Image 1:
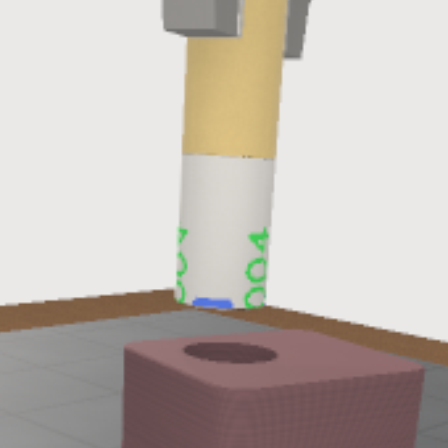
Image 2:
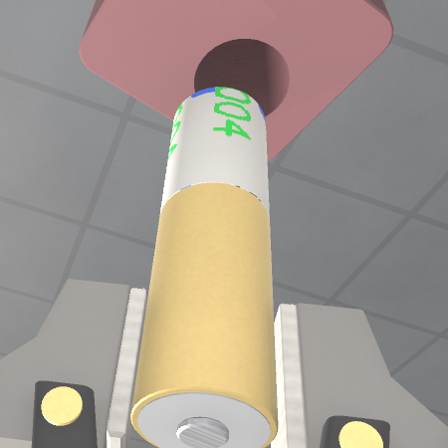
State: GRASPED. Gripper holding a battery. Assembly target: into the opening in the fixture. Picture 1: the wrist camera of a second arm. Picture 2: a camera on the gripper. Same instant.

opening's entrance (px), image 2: (241, 83)
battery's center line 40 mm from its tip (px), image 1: (232, 91)
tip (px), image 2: (219, 126)
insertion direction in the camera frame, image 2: [0.10, -0.71, 0.70]
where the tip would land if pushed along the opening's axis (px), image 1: (217, 345)

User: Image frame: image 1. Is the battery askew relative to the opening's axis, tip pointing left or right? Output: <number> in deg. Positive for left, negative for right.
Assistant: 0
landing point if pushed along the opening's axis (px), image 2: (219, 102)
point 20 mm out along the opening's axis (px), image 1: (237, 250)
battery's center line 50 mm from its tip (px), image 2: (208, 330)
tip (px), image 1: (220, 303)
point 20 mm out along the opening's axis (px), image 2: (242, 141)

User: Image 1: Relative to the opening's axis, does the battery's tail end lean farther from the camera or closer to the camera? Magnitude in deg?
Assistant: farther, 1 degree

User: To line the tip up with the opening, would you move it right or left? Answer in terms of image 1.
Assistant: right

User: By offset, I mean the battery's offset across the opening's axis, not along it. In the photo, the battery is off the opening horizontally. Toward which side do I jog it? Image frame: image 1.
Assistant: The right side
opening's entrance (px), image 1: (230, 352)

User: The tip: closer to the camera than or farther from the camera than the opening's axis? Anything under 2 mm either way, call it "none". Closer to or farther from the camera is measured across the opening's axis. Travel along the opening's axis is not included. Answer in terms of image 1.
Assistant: farther

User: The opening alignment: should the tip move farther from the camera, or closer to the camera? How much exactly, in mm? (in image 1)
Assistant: closer, 6 mm
